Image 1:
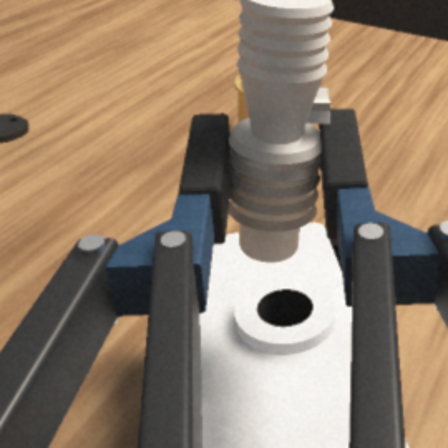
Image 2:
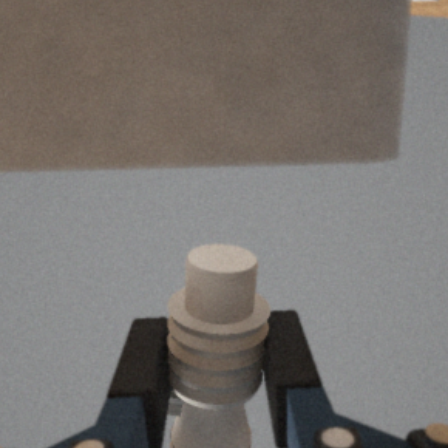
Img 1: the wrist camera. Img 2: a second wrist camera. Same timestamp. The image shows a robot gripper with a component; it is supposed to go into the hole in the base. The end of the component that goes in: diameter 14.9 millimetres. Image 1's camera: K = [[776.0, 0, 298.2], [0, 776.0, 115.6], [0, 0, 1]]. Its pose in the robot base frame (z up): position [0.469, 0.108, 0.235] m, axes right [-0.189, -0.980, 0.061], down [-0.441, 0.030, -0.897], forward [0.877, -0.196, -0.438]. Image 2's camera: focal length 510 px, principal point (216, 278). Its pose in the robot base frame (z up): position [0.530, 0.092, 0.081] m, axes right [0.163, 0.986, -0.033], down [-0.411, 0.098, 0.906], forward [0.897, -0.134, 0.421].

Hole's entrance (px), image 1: (285, 307)
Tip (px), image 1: (268, 246)
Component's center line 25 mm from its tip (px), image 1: (275, 157)
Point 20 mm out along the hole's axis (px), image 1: (282, 247)
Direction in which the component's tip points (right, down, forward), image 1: [-0.08, 0.91, 0.41]
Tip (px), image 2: (222, 257)
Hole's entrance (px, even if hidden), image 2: (198, 129)
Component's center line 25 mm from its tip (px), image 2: (215, 357)
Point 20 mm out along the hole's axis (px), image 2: (205, 226)
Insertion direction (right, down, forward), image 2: [-0.06, -0.91, -0.41]
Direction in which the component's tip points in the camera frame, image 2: [0.05, -0.89, -0.45]
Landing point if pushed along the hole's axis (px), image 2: (214, 132)
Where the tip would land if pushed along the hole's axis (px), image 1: (273, 323)

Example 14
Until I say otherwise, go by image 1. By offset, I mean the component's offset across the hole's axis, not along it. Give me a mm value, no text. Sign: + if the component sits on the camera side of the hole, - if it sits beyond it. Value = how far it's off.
6

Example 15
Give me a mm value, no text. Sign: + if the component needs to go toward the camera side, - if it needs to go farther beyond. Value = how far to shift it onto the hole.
-6

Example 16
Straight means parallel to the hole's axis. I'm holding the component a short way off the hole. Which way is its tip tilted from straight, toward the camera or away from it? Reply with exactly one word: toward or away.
toward

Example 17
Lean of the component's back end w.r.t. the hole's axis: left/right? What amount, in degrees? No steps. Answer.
6.4° right

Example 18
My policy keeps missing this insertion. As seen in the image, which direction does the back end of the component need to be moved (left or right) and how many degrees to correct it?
Left, 6.4 degrees

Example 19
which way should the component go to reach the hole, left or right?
right

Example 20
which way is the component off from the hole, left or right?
left

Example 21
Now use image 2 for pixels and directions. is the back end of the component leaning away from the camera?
yes
